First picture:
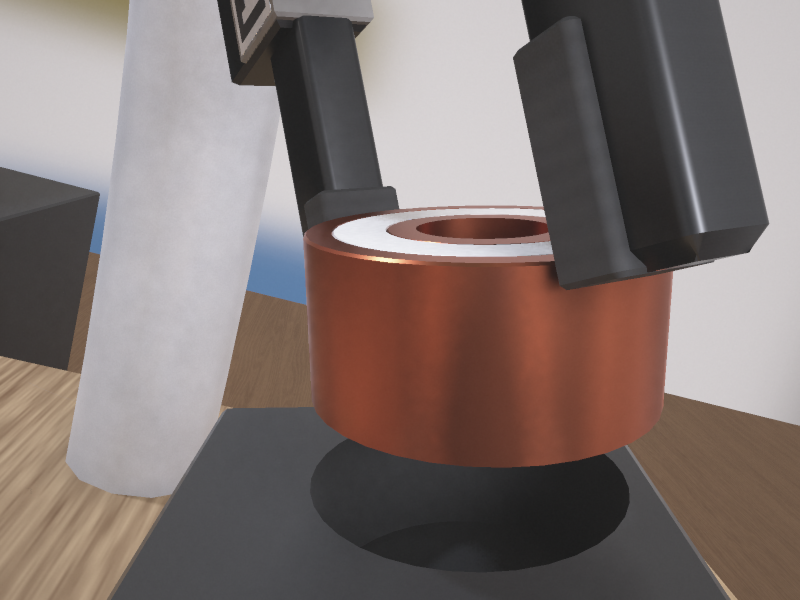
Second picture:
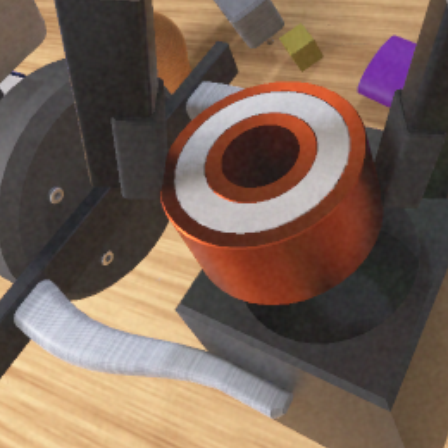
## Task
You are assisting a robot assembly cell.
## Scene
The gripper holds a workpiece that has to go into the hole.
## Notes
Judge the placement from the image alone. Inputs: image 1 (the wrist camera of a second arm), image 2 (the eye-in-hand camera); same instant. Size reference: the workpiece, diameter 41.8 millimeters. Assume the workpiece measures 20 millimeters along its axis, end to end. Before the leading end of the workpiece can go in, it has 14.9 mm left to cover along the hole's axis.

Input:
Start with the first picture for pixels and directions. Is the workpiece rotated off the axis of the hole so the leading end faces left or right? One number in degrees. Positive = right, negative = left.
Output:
0.0
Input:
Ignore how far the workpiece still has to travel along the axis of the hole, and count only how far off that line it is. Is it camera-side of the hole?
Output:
Yes.
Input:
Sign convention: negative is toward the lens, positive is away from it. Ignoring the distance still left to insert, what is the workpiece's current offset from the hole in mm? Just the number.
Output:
-5.1
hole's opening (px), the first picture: (466, 476)
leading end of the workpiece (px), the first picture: (482, 386)
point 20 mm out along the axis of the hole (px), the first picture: (467, 334)
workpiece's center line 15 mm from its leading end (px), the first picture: (483, 267)
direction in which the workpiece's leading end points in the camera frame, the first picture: [0.02, 0.97, 0.24]
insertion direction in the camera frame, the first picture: [0.02, 0.97, 0.24]
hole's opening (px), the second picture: (325, 253)
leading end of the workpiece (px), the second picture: (286, 214)
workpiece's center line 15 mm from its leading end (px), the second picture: (266, 170)
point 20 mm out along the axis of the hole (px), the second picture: (304, 201)
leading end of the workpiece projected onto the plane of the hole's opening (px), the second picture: (302, 251)
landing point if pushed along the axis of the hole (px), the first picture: (481, 496)
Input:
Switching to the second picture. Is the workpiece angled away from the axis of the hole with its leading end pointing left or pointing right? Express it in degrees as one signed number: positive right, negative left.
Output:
0.0
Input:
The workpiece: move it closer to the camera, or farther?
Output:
Closer
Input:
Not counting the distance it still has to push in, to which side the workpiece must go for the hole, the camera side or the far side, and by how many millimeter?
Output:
To the camera side, 2.9 mm.
